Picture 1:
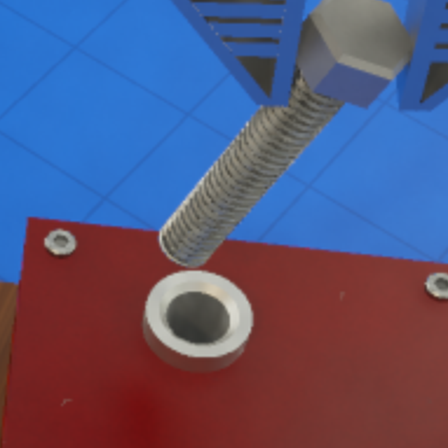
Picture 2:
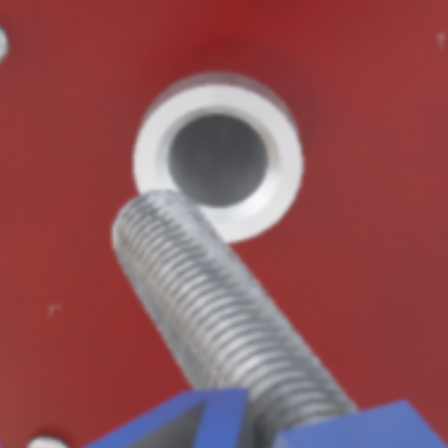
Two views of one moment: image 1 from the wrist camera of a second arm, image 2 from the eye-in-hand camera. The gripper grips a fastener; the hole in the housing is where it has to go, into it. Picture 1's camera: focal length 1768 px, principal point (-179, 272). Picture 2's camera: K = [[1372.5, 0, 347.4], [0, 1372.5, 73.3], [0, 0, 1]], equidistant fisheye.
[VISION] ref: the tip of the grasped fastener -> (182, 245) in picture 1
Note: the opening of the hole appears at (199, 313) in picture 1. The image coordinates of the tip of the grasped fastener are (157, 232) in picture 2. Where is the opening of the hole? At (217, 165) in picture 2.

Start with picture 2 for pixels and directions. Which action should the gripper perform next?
Tilt the fastener's rear end 17° to the left and 3° further from the camera, pivoting on its tip. Move the fastener 4.7 mm to the right. Then guide it straight in.

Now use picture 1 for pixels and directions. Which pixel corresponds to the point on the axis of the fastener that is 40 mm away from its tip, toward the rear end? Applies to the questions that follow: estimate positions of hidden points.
(326, 75)

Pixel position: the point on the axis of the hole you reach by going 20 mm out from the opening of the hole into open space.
(221, 233)

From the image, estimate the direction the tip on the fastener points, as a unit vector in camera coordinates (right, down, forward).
[-0.28, 0.51, 0.81]

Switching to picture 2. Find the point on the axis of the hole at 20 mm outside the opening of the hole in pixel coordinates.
(214, 254)

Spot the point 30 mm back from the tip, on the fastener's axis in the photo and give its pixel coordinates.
(274, 403)

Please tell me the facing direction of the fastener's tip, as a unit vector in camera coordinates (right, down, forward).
[-0.37, -0.26, 0.89]

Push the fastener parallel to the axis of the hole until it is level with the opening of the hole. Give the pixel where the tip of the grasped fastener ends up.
(166, 165)

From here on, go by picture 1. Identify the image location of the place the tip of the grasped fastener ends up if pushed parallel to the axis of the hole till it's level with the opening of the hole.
(167, 307)

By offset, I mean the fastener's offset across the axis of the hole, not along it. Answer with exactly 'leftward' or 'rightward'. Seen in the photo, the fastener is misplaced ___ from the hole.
leftward
